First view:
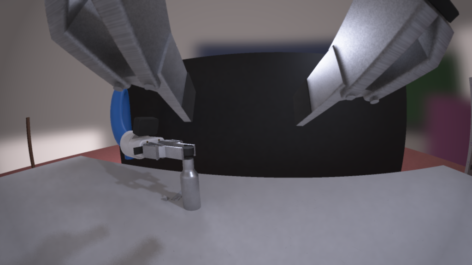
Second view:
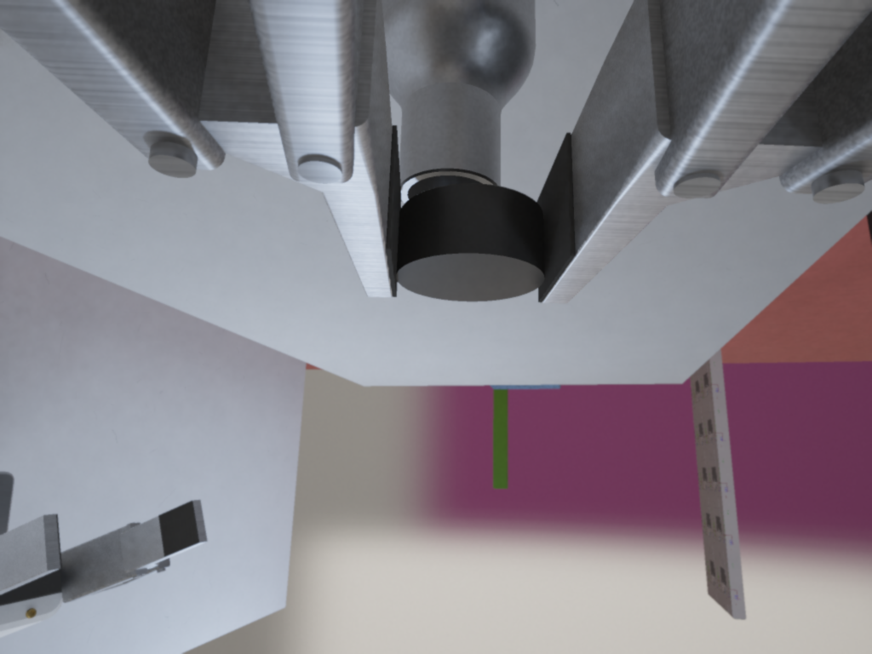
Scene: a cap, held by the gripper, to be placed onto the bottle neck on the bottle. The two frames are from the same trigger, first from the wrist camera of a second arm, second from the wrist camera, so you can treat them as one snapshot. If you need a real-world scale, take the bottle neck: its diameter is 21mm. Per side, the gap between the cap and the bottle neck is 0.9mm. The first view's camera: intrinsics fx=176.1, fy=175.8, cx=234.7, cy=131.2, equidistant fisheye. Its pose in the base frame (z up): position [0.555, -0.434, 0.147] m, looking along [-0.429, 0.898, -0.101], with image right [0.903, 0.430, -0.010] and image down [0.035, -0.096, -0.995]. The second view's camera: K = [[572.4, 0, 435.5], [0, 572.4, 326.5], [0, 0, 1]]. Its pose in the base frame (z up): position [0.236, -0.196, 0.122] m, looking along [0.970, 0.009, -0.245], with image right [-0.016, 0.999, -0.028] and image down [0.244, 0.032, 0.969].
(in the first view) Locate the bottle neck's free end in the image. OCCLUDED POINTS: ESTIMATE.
(187, 158)

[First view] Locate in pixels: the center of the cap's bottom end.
(187, 154)

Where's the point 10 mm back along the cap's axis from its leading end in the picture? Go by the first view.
(186, 149)

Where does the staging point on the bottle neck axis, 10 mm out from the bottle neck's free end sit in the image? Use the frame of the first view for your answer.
(187, 153)

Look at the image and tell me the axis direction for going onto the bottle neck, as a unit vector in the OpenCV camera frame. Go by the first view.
[0.01, 0.99, 0.10]

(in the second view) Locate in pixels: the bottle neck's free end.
(449, 196)

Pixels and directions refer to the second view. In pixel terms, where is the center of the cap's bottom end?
(470, 217)

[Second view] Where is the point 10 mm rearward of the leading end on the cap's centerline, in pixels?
(469, 266)

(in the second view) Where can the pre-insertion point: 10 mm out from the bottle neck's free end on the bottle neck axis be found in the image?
(448, 241)

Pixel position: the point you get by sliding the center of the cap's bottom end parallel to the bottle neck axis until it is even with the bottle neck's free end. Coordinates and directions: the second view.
(471, 185)

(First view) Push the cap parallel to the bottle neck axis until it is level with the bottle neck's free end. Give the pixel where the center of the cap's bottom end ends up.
(187, 157)

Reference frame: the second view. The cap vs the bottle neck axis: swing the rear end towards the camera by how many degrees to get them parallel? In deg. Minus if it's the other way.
0

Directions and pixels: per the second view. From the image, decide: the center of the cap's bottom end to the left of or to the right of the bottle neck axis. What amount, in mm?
4 mm right

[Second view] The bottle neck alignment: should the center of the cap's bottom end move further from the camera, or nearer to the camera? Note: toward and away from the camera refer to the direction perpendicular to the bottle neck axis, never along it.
further

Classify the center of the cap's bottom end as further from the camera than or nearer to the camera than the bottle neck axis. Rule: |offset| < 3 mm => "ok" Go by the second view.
nearer
